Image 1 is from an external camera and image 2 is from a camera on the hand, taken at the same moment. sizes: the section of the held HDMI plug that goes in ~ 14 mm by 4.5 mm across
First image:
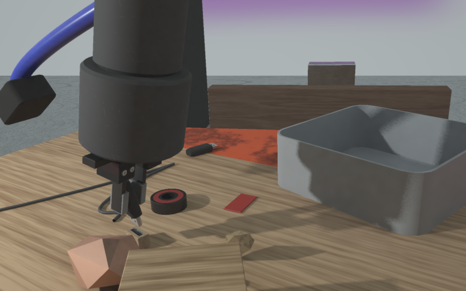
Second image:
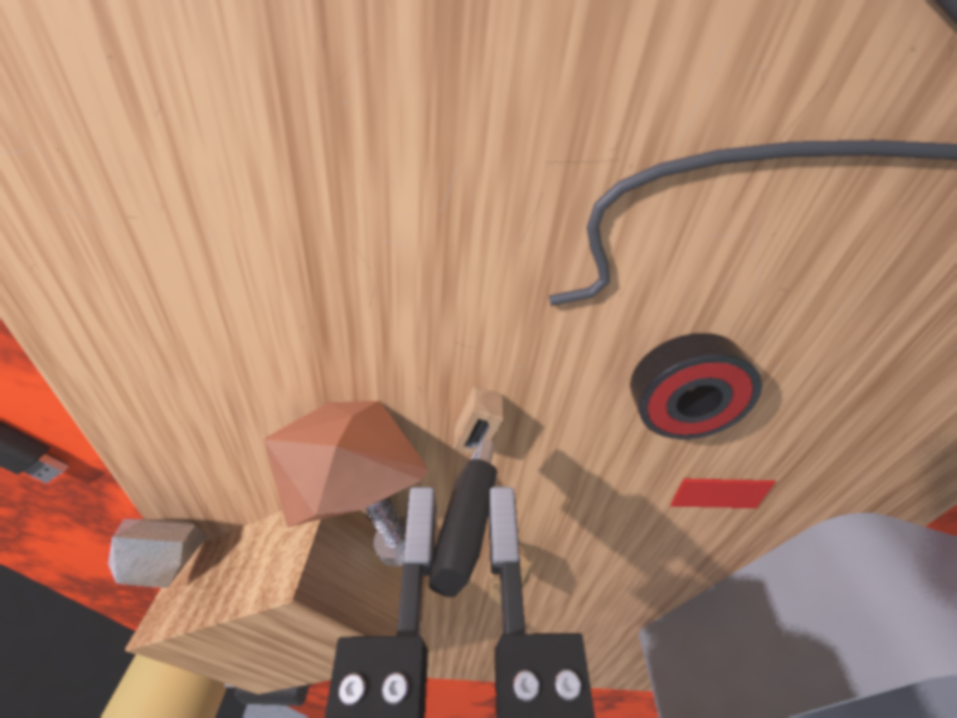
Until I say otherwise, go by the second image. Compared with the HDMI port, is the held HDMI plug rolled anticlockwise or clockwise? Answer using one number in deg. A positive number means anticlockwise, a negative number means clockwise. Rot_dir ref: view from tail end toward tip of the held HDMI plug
-3

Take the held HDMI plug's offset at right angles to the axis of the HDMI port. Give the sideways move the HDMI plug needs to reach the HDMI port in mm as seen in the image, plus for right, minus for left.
-2 mm

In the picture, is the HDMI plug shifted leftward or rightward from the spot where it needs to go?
It's shifted rightward.

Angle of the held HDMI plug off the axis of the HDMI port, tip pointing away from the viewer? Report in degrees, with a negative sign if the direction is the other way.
4

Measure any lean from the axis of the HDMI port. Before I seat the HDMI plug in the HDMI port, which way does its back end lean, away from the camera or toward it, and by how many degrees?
Toward the camera, by 4 degrees.
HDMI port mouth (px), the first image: (137, 231)
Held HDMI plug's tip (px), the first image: (137, 222)
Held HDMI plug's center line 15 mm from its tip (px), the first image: (132, 207)
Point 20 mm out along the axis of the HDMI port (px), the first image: (134, 210)
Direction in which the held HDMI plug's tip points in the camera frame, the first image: [0.19, 0.88, 0.44]
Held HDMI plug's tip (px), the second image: (482, 453)
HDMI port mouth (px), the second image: (477, 434)
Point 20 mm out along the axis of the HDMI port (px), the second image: (476, 487)
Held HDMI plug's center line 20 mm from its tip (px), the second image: (468, 507)
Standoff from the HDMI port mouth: 0.8 cm
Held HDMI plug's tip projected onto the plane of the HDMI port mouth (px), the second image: (482, 434)
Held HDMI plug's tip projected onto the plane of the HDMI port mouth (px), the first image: (138, 230)
